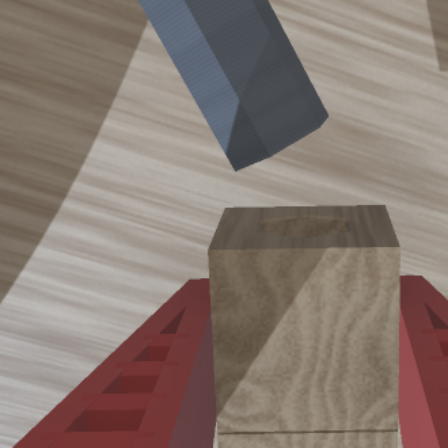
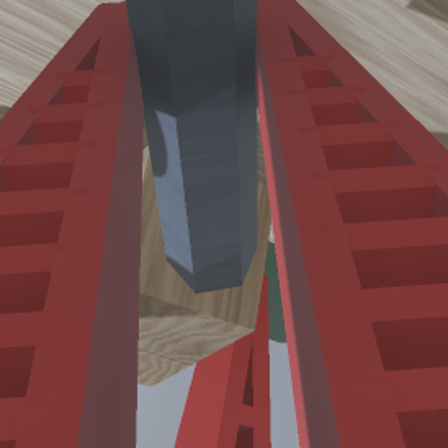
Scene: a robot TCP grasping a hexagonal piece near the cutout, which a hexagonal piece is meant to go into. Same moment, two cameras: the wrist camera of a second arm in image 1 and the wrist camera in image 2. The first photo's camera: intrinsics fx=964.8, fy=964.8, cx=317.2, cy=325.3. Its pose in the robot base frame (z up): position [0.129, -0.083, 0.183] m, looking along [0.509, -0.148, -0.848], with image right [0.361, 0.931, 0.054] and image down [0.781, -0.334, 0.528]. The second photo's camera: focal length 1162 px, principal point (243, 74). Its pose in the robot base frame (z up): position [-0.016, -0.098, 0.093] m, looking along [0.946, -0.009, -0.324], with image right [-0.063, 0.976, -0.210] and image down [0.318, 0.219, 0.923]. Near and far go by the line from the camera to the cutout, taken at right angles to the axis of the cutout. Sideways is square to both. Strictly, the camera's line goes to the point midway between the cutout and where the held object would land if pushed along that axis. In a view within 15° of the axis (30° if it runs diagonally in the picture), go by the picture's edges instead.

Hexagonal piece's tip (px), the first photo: (282, 143)
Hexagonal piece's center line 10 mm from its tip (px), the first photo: (245, 76)
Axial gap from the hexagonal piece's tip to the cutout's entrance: 13 mm
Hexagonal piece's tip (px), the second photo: (212, 253)
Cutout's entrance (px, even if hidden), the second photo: (202, 234)

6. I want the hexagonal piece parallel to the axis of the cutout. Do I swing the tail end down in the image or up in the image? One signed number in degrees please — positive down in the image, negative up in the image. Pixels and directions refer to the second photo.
+21
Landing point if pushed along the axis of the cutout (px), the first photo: (285, 239)
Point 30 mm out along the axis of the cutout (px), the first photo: (300, 12)

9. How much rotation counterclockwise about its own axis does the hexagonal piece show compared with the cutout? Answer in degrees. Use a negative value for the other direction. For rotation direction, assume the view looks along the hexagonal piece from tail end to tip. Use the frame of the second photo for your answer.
-11
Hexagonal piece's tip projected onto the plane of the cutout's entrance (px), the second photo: (179, 276)
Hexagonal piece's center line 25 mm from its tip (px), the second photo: (206, 181)

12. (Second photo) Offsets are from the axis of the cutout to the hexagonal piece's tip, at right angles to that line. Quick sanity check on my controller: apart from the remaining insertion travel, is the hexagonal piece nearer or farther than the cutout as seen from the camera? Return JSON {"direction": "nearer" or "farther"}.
{"direction": "nearer"}
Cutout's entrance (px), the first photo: (304, 225)

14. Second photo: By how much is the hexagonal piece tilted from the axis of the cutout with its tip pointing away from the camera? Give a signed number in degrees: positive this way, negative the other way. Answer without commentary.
+18

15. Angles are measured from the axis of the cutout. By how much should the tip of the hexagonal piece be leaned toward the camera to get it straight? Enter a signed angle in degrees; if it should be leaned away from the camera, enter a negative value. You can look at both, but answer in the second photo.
18°
